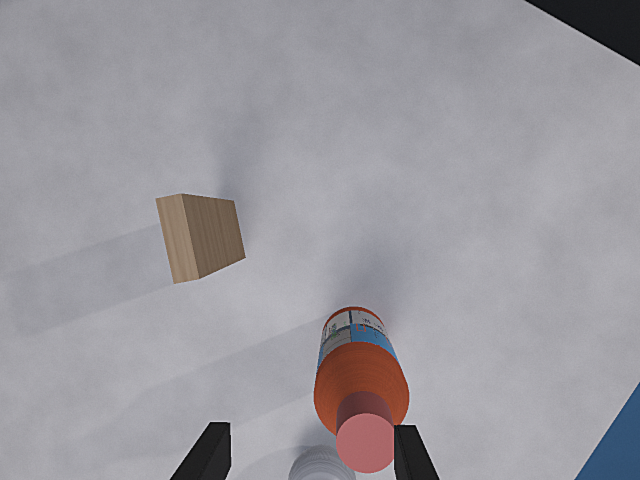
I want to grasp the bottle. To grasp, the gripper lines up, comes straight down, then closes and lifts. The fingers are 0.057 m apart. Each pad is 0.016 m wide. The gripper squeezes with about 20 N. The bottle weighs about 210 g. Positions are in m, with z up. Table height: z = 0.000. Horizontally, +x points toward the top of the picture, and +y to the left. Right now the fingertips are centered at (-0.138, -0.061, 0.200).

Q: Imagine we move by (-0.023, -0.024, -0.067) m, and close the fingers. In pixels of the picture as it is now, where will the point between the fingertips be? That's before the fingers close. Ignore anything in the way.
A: (366, 417)

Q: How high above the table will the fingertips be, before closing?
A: 0.132 m

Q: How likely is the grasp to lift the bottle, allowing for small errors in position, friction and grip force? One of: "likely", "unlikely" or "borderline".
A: likely

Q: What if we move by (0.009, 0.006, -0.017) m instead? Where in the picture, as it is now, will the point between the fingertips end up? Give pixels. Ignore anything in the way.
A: (299, 397)

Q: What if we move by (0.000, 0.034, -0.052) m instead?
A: (248, 383)

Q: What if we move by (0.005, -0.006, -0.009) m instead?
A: (330, 419)

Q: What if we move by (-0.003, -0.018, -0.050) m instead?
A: (356, 392)

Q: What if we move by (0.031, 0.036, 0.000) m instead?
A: (209, 355)

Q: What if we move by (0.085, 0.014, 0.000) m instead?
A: (270, 200)
